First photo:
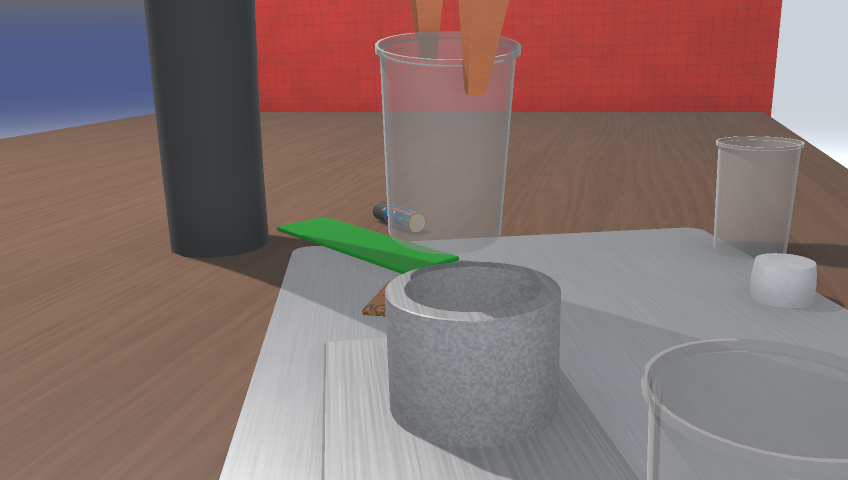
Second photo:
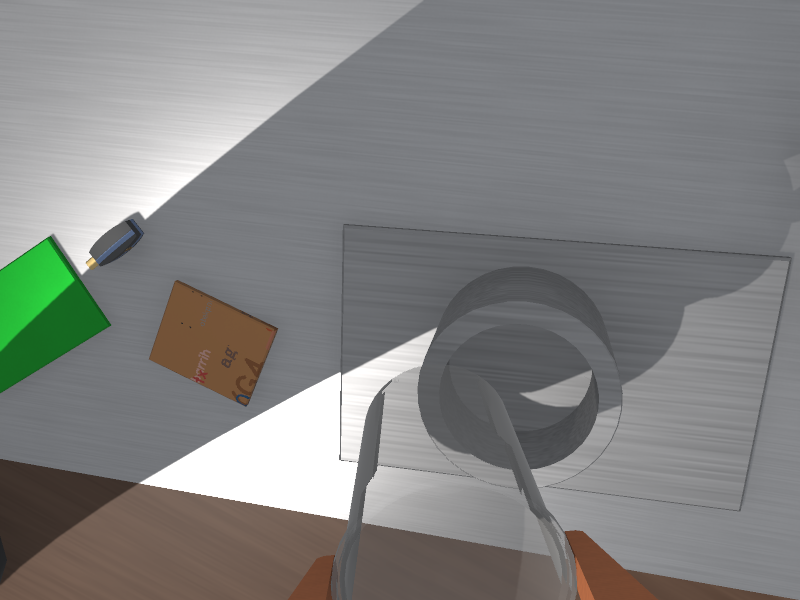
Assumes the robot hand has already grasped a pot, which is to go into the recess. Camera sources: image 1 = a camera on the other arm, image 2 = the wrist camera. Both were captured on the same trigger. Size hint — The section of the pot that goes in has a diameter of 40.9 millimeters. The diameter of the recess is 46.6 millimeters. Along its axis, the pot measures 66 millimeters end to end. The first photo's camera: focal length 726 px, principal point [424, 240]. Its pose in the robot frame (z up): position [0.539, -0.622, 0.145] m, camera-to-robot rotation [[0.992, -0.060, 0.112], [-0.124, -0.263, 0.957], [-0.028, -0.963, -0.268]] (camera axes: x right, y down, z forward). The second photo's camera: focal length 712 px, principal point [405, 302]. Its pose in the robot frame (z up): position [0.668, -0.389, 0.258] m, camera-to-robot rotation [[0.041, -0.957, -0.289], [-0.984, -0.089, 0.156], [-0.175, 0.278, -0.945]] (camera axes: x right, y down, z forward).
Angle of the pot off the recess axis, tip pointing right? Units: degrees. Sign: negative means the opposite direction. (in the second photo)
-10
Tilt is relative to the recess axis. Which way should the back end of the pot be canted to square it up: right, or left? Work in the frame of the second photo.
It should be canted left.
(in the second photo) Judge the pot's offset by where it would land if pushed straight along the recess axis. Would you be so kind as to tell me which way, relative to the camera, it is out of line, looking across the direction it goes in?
Away from the camera
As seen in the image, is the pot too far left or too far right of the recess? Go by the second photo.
Too far left
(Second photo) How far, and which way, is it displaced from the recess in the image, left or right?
20.9 mm left
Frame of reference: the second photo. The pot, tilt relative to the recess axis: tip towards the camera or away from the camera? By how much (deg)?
2° away
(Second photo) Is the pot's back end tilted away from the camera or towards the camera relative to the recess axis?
towards
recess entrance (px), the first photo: [472, 287]
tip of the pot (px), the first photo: [444, 228]
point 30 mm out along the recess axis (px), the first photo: [471, 201]
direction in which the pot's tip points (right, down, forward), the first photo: [0.00, 0.90, 0.44]
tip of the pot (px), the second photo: [436, 432]
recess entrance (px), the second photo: [517, 399]
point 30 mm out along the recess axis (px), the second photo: [514, 447]
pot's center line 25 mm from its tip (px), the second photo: [441, 478]
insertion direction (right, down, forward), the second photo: [0.18, -0.28, 0.94]
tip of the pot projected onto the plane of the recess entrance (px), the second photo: [443, 409]
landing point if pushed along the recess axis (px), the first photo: [445, 269]
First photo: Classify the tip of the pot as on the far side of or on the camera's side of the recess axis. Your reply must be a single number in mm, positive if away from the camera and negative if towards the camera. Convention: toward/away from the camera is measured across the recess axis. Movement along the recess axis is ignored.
+20.3
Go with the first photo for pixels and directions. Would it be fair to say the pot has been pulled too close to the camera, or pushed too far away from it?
pushed
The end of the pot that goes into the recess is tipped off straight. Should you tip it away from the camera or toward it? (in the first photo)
toward
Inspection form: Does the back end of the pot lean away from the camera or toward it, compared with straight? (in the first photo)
The back end leans 10° toward the camera.
